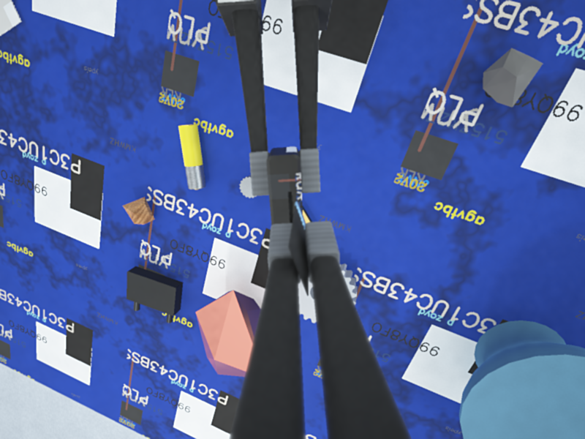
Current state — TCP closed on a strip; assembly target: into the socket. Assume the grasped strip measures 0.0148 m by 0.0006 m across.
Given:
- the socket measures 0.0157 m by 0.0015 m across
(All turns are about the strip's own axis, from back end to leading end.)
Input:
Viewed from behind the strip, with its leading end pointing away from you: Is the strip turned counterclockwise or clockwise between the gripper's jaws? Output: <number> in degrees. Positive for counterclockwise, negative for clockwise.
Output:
16.6
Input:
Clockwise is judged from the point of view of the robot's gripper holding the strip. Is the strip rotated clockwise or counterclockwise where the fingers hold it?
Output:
Counterclockwise
